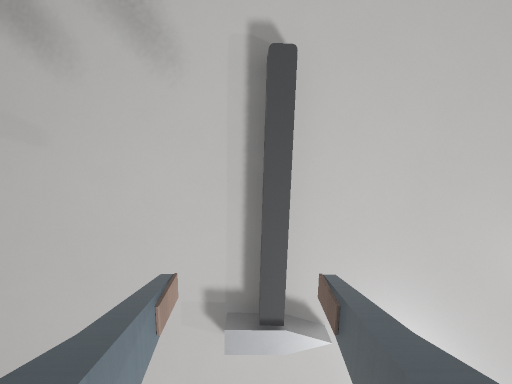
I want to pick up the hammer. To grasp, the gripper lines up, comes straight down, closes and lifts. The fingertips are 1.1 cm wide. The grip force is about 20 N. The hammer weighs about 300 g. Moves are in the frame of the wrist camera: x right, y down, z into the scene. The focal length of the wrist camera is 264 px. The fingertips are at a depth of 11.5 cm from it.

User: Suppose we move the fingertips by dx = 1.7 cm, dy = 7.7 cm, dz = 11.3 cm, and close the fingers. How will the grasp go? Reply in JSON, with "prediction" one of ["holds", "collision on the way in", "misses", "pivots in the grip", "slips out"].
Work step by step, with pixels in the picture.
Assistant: Open fingertips: [236, 328] and [307, 328]
Their height above the table: 0.3 cm
Way in: a finger hits the hammer at [234, 350].
Answer: {"prediction": "collision on the way in"}

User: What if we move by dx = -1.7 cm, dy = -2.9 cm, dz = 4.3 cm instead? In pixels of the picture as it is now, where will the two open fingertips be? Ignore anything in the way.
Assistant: [171, 211] and [273, 212]

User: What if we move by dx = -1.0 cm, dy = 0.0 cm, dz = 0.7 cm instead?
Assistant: [160, 279] and [293, 280]
